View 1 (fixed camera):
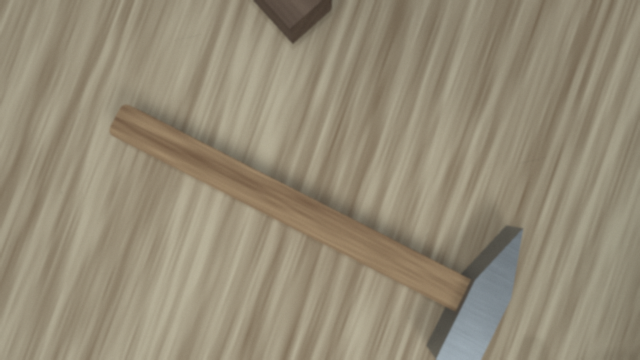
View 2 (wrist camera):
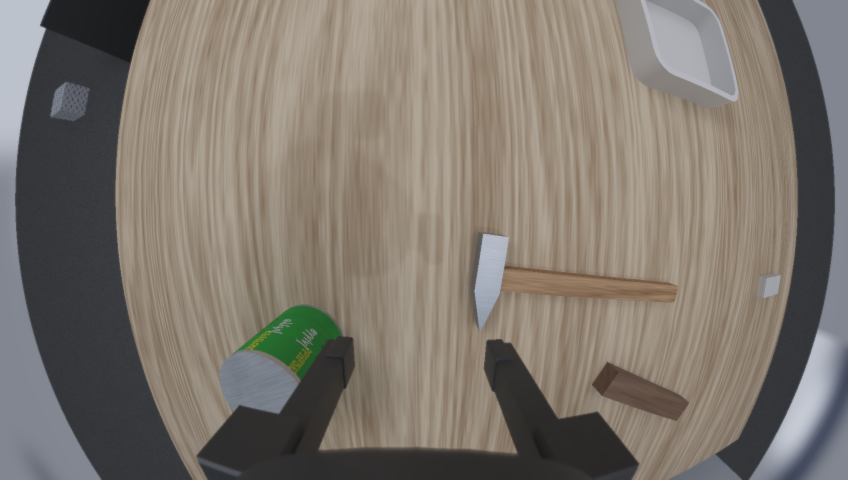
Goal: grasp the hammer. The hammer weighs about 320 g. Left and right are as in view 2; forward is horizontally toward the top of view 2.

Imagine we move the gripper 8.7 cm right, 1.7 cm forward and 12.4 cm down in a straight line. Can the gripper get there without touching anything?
No.
